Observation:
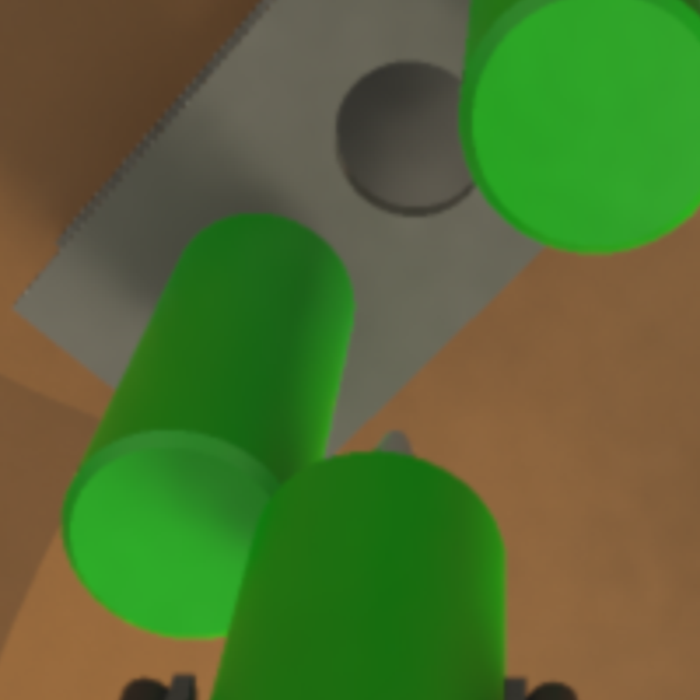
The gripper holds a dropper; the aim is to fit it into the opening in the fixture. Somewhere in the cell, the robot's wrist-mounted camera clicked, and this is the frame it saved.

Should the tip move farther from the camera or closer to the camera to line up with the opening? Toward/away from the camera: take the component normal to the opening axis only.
Closer
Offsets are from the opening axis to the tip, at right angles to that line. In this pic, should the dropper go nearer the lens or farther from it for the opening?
Nearer
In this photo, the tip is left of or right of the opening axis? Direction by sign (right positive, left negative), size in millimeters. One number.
3
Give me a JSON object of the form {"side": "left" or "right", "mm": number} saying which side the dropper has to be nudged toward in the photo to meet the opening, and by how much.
{"side": "left", "mm": 3}
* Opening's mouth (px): x=411, y=141
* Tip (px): x=396, y=442
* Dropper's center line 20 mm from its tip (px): x=380, y=557
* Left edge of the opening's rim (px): x=334, y=126
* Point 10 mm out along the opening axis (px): x=406, y=171
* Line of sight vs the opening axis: 16.8°
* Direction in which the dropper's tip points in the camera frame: [0.00, -0.54, 0.84]
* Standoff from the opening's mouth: 39 mm
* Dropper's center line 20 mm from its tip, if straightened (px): x=380, y=557
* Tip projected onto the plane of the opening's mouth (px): x=418, y=280
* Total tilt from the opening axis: 0.0°
